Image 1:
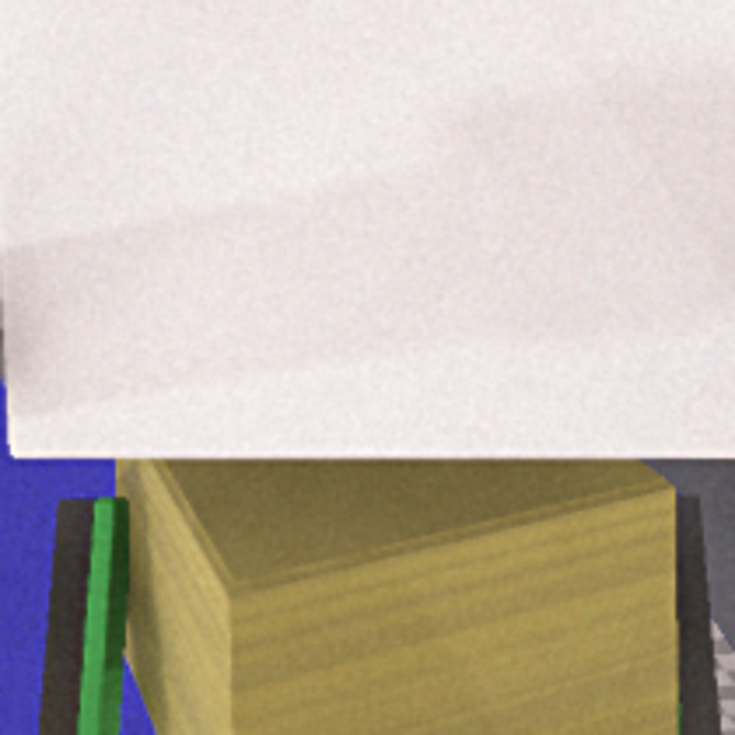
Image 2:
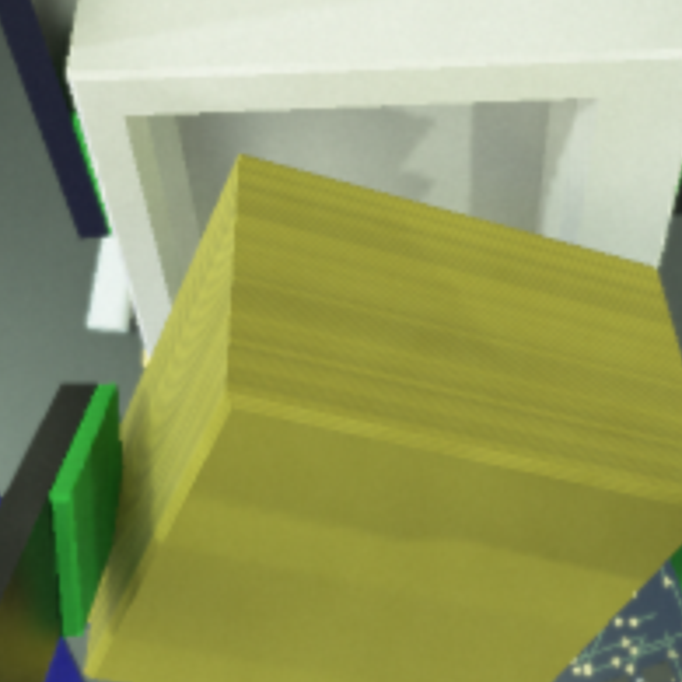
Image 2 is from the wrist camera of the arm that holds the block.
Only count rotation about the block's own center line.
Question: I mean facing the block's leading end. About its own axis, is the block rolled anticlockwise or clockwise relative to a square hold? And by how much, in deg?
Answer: 22 degrees anticlockwise
